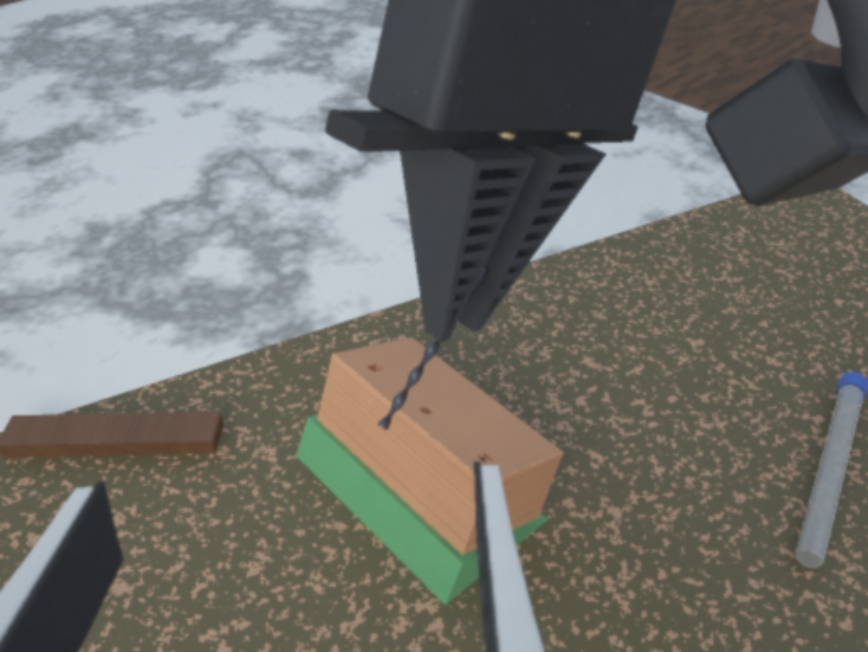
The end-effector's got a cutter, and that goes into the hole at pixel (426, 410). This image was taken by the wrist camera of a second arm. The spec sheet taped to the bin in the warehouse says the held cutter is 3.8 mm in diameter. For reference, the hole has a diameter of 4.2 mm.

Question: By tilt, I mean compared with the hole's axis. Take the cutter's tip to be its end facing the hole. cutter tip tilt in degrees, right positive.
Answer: -17
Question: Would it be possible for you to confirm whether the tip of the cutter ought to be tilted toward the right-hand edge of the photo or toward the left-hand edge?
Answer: It ought to be tilted toward the right-hand edge.
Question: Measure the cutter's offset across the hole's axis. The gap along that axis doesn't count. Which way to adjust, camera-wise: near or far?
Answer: Far.
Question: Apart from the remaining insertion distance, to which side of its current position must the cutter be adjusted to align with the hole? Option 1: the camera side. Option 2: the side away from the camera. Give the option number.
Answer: 2
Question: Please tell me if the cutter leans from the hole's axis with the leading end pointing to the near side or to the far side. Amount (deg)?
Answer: near side, 22 degrees
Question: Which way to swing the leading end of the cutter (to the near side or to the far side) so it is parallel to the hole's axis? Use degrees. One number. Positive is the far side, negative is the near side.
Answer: 22
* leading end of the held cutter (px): (382, 427)
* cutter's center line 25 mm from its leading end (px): (424, 360)
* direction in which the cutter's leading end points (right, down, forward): [-0.54, 0.84, 0.01]
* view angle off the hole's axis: 58 degrees
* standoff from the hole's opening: 5.3 mm
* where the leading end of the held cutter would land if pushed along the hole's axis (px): (378, 440)
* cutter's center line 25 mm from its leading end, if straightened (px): (400, 360)
